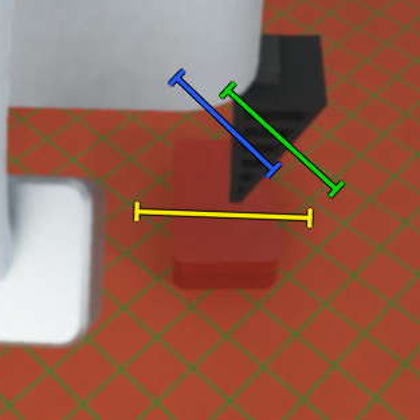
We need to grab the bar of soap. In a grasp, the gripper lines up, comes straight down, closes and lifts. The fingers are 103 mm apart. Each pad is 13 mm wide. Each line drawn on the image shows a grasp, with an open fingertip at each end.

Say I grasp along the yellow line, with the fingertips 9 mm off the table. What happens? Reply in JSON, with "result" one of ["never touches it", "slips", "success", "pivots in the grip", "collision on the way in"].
{"result": "success"}
